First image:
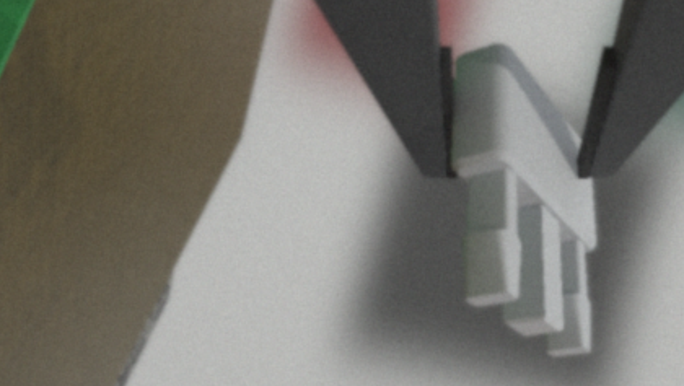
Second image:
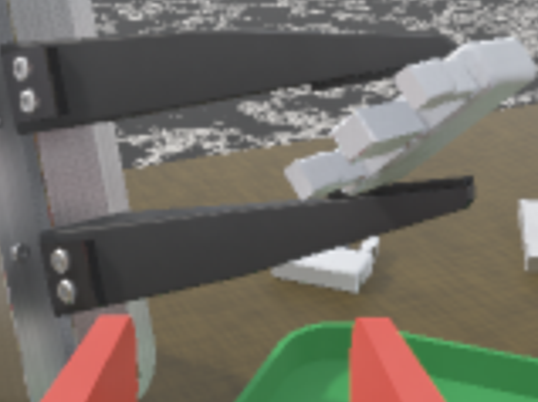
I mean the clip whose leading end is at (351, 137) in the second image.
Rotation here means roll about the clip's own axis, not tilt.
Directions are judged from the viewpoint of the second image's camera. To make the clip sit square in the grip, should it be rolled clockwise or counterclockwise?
Clockwise

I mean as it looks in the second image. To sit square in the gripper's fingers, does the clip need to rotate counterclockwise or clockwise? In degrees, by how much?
Clockwise, 28 degrees

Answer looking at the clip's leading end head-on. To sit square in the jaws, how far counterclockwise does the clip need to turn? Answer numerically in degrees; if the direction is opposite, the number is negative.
-28

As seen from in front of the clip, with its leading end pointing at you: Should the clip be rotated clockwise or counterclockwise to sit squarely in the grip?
Clockwise
